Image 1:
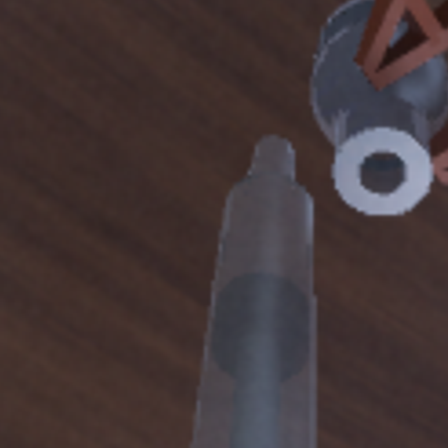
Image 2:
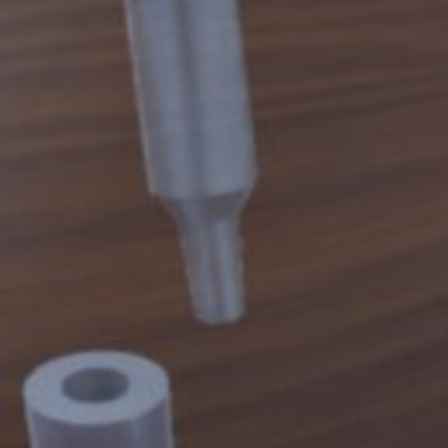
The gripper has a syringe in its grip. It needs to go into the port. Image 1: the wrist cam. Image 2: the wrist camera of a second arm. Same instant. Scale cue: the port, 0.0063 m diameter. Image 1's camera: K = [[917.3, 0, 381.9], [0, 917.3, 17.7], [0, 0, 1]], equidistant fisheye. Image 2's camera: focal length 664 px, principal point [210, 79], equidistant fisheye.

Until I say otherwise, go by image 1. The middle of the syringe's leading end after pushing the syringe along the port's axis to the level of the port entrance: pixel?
[276, 141]
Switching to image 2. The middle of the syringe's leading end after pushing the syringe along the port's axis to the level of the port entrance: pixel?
[221, 338]
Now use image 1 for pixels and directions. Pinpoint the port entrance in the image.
[382, 172]
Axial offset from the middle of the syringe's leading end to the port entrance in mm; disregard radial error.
2.9 mm
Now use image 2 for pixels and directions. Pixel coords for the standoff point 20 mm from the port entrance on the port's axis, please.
[77, 162]
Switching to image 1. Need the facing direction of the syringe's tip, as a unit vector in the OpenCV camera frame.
[-0.07, -0.37, 0.93]
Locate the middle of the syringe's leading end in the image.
[273, 151]
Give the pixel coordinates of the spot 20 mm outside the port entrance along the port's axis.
[384, 254]
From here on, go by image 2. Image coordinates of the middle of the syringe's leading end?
[220, 313]
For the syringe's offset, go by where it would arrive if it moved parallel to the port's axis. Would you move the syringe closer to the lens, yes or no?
Yes
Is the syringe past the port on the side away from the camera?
Yes
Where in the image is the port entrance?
[95, 384]
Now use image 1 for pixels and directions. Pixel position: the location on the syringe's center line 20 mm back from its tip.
[266, 245]
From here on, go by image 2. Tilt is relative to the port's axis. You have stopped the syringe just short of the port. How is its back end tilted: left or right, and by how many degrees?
Left, 6°
